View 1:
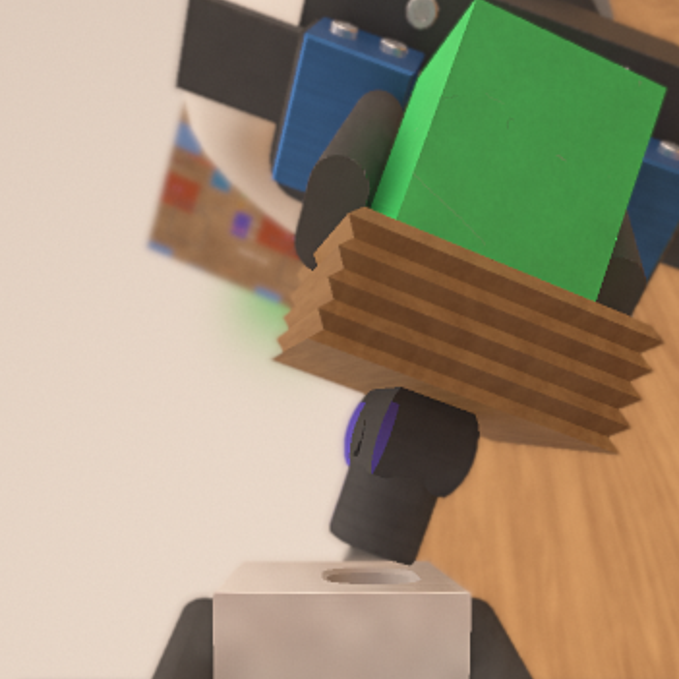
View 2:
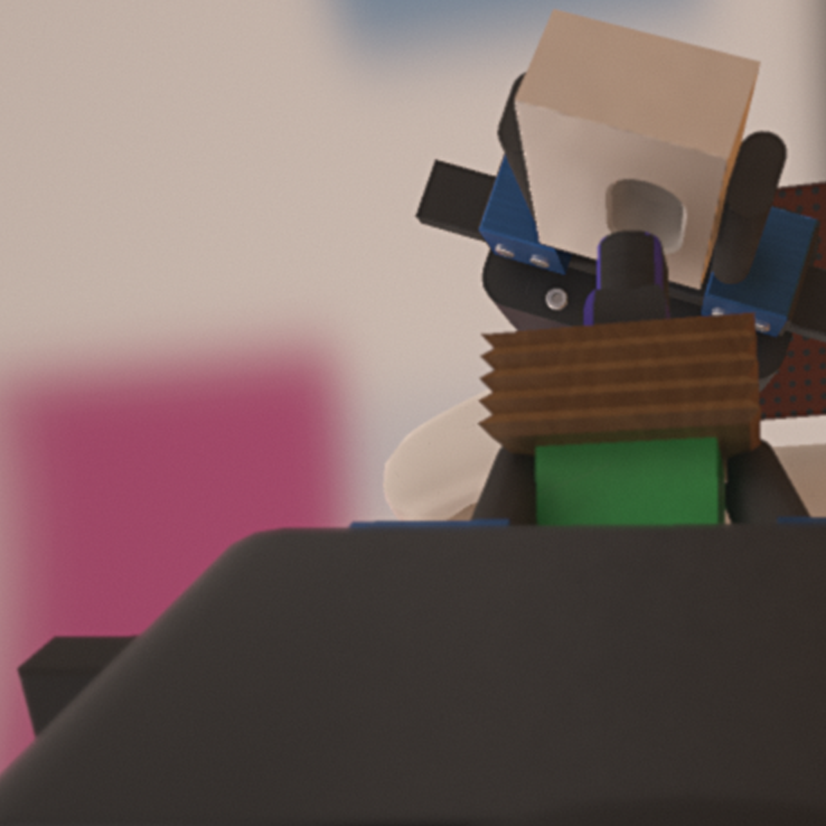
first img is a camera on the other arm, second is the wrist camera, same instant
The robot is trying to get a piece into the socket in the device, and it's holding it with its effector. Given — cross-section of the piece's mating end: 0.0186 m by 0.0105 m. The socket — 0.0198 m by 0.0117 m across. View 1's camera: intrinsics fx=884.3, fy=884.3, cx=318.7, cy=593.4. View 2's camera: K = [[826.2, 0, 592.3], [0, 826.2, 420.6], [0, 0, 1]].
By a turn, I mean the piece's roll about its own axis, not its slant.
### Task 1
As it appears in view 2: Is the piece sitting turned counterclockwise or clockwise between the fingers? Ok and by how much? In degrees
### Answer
counterclockwise, 9°
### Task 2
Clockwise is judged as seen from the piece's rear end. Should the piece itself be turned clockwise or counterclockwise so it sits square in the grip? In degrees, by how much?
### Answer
clockwise, 9°
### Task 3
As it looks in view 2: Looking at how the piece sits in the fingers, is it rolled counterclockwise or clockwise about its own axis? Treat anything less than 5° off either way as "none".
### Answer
counterclockwise
